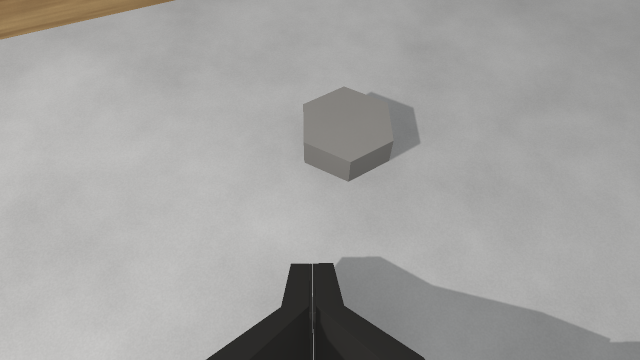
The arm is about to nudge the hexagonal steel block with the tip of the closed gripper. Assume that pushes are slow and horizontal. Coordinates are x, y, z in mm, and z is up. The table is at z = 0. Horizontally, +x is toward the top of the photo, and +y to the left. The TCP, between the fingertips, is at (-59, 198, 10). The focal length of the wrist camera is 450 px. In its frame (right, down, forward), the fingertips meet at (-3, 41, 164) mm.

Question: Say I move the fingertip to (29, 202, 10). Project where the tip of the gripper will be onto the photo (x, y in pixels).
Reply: (305, 113)

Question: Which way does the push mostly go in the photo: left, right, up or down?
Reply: up

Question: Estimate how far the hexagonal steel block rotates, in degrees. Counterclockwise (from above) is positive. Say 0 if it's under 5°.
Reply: -44

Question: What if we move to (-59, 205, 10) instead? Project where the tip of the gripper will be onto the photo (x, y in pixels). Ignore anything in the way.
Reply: (291, 291)

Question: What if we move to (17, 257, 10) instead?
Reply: (185, 132)

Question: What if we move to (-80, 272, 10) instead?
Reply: (92, 351)

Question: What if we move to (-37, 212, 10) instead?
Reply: (276, 237)
